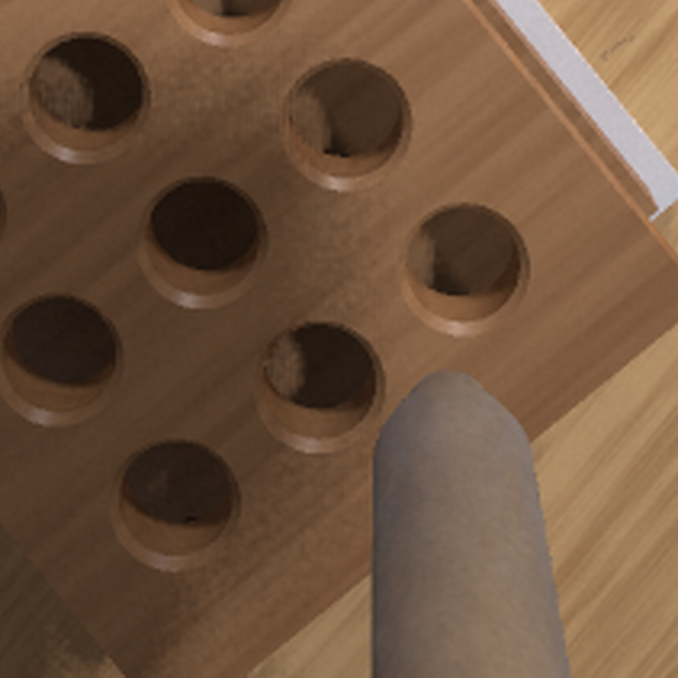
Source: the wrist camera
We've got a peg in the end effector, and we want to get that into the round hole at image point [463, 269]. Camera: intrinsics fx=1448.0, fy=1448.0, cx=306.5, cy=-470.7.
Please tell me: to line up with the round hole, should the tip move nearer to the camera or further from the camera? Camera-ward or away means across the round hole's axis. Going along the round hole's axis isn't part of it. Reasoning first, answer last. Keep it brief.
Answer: Tip at [448, 413], round hole at [463, 269]
Gap along the axis ≈ 43.2 mm
Pushed straight in, it lands at [413, 190]
Its miss has a component of 87.0 px nearer to the camera
Scale that way ≈ 8.54 px/mm
Offset = 87.0 / 8.54 = 10.2 mm
So: Further
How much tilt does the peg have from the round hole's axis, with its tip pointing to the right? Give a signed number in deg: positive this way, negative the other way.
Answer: 2
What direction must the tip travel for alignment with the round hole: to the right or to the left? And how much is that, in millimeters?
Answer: 4.1 mm right
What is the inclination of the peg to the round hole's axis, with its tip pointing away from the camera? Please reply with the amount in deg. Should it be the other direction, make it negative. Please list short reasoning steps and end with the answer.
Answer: If it were straight, the peg would be seen about 32° from end-on
It's seen about 29° from end-on
Its back end leans 32 - 29 = 3° nearer to the camera, so its tip points further from the camera
So: 3
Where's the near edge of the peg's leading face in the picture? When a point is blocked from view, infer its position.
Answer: [441, 370]
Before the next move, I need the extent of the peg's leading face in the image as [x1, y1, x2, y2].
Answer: [406, 370, 491, 457]
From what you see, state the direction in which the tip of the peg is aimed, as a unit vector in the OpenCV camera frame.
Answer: [0.05, 0.04, 1.00]
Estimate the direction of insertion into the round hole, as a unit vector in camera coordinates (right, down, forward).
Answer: [0.00, 0.00, 1.00]
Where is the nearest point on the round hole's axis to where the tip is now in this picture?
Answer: [516, 519]
